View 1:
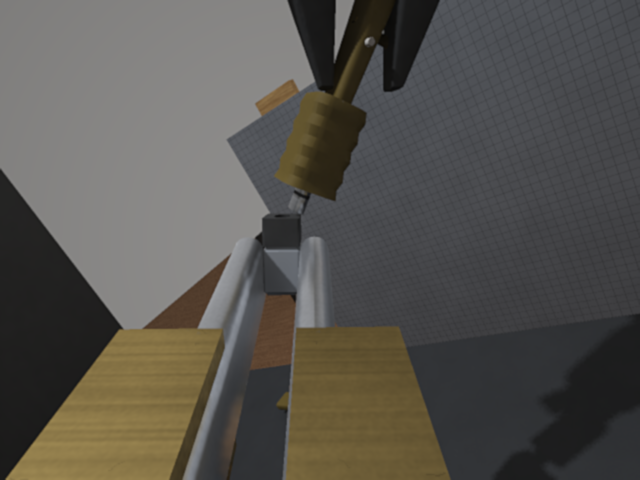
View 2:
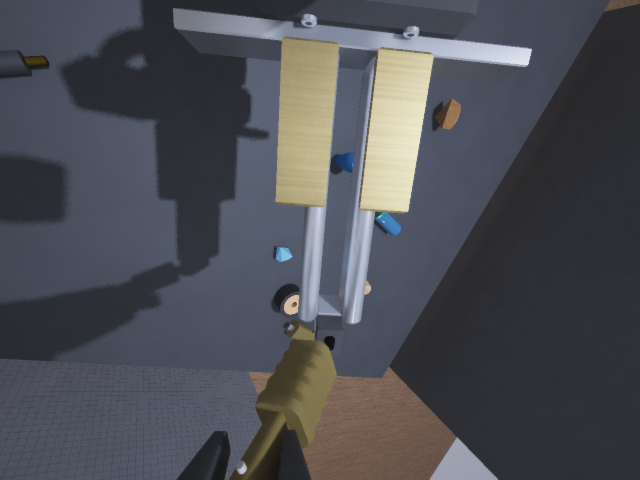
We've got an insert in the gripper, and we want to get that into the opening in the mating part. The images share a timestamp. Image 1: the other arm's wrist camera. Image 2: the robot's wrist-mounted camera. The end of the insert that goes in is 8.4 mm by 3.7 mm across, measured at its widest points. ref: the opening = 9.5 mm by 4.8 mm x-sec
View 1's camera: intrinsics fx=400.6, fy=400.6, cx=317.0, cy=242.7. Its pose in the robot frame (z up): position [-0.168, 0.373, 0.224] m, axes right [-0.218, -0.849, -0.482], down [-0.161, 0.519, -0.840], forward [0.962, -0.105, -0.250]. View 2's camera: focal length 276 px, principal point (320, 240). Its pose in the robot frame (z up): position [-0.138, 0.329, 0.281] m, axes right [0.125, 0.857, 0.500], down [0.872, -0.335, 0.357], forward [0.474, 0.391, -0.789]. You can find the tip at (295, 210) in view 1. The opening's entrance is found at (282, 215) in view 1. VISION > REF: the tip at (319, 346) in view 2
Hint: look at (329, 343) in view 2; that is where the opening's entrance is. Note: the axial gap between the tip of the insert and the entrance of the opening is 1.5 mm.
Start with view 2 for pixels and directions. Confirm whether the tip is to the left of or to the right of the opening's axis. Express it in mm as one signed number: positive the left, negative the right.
+4

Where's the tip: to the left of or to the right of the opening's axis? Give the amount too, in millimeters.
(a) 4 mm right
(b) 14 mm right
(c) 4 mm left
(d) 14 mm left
c

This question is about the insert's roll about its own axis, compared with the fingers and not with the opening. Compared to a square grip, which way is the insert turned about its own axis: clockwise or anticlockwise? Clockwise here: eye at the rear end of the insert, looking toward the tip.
Anticlockwise

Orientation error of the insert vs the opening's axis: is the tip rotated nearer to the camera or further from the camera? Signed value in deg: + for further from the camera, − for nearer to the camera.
+4

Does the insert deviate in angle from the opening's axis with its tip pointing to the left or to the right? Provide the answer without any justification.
Right

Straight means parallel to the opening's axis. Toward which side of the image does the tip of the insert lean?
Right
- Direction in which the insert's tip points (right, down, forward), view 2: [0.34, -0.40, 0.85]

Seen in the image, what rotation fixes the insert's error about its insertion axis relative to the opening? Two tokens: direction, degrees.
clockwise 21

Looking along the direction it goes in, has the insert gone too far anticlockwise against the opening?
Yes
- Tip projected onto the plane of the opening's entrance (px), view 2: (319, 343)
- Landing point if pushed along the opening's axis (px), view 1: (295, 215)
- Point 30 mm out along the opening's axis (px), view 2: (333, 415)
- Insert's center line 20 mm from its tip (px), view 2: (300, 386)
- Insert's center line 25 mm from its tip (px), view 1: (324, 134)
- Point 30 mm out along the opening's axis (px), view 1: (280, 117)
